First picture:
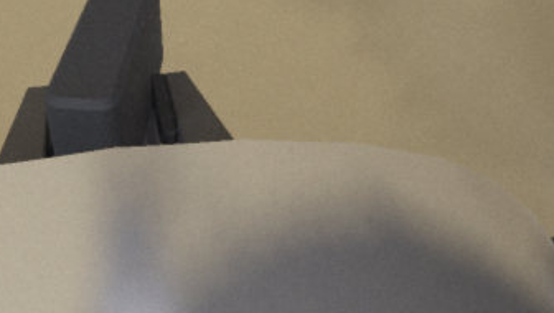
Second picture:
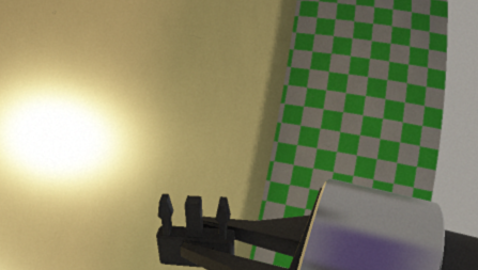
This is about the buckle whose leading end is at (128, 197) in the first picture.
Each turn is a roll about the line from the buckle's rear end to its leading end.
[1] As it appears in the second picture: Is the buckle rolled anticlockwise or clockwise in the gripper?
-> anticlockwise
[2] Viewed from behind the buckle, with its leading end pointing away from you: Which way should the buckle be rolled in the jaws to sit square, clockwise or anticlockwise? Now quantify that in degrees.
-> anticlockwise, 16 degrees
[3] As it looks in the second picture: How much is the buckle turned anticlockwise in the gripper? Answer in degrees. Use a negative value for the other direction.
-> 16
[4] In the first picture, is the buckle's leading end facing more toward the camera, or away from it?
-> away
